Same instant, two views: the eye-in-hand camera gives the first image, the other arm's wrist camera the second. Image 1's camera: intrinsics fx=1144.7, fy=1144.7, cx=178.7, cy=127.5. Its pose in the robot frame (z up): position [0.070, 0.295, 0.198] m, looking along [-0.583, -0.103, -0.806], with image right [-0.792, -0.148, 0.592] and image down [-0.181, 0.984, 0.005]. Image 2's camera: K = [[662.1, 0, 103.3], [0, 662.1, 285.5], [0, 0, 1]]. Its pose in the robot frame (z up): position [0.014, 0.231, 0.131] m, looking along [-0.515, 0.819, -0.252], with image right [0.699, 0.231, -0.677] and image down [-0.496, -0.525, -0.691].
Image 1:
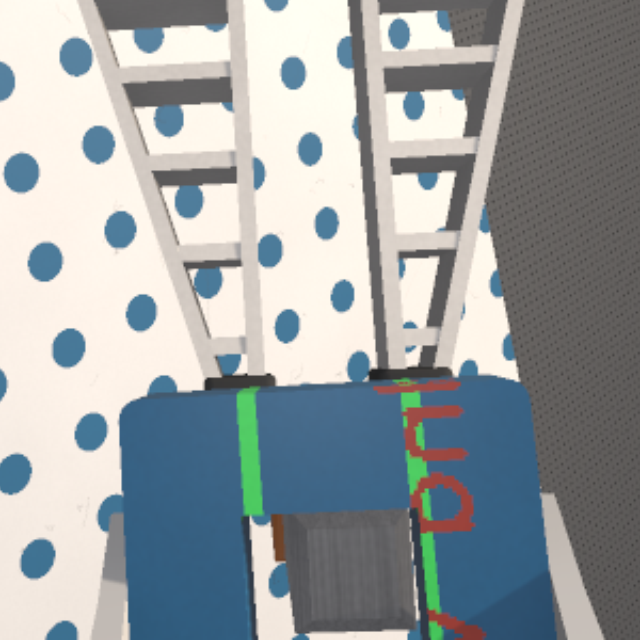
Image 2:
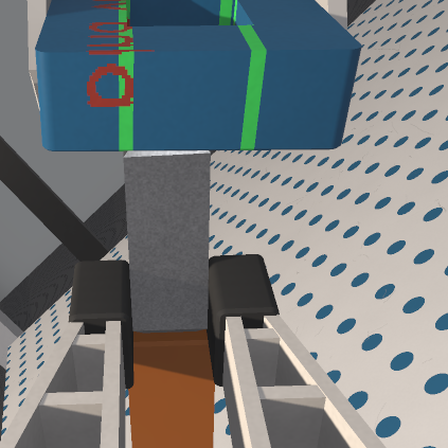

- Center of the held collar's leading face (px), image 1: (333, 576)
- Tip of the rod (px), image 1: (353, 573)
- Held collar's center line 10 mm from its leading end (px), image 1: (335, 600)
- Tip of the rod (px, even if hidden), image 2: (164, 128)
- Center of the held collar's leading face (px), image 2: (180, 98)
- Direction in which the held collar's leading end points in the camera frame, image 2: [0.02, 0.81, 0.58]
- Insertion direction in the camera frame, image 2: [0.07, 0.85, 0.52]
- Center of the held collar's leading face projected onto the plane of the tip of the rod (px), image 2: (180, 130)
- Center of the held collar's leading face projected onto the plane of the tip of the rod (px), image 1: (330, 563)
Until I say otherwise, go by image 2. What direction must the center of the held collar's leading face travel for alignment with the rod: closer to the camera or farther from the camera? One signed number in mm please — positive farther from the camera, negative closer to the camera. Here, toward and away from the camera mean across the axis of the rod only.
0.9
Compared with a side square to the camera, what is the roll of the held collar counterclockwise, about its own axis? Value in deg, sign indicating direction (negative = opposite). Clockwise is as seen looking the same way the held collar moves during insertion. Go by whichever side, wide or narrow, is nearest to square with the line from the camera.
5
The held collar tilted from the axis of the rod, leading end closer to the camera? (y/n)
No
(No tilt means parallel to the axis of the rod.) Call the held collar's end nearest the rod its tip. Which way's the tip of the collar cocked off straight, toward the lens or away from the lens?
Away
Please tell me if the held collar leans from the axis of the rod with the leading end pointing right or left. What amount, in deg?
Left, 3°
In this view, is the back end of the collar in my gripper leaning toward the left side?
No
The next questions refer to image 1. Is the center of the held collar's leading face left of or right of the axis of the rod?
Left
